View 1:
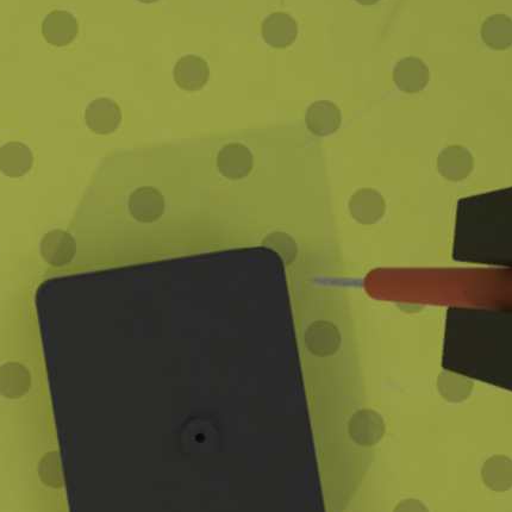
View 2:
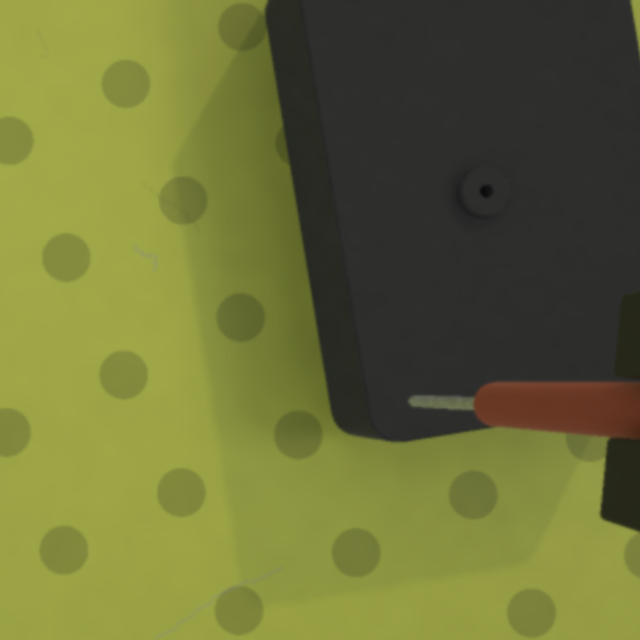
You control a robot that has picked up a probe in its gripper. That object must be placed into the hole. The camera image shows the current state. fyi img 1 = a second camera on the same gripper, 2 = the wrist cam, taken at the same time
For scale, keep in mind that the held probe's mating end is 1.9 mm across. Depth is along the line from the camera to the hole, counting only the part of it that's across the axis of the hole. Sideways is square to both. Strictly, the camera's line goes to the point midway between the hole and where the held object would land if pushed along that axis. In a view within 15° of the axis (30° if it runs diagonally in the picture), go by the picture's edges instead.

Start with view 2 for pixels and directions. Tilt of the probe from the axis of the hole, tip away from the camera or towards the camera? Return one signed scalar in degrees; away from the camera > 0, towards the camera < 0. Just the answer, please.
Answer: 0
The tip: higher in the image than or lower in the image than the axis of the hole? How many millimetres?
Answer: lower, 33.0 mm
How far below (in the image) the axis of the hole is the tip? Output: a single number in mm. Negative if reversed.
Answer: +33.0
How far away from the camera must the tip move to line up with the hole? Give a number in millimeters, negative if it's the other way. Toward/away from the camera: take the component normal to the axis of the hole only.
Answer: +29.1
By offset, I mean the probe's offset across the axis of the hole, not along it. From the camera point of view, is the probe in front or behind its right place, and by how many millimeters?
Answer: In front, 29.1 mm
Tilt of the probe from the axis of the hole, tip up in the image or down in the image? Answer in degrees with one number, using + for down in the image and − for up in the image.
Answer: 0
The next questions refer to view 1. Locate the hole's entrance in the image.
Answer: [200, 437]
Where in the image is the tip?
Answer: [311, 280]
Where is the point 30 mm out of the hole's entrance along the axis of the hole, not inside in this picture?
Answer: [234, 470]
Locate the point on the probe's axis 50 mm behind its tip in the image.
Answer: [431, 286]
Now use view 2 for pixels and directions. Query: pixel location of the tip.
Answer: [408, 400]
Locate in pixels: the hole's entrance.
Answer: [486, 191]
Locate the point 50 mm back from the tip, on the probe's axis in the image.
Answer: [559, 407]
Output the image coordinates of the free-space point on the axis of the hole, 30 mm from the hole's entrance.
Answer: [570, 154]
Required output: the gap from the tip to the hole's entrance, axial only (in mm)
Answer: 17.1 mm
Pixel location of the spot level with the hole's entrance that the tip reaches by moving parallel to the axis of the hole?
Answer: [375, 399]
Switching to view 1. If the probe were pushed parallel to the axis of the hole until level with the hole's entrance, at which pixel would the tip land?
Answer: [284, 279]
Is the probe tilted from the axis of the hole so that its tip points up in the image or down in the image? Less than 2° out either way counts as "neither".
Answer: neither
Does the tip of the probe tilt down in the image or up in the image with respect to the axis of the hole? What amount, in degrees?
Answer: 0°
